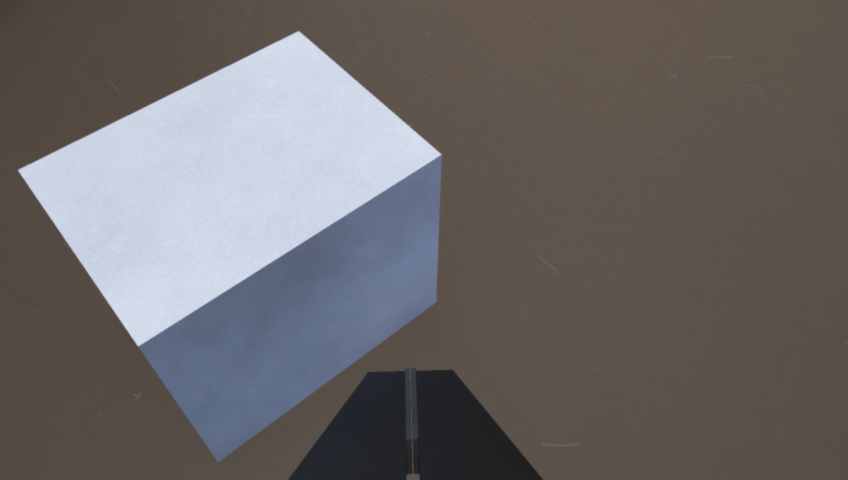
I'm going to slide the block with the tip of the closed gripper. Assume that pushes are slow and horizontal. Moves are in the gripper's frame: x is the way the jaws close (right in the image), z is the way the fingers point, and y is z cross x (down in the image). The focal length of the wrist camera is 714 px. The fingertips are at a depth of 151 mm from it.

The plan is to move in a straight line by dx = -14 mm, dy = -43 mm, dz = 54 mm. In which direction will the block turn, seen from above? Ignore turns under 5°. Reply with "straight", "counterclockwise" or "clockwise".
counterclockwise

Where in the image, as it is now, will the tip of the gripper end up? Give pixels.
(351, 145)

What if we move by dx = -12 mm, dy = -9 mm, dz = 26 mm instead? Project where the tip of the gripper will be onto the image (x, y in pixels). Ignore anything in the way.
(358, 301)

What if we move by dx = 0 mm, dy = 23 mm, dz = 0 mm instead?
(412, 479)
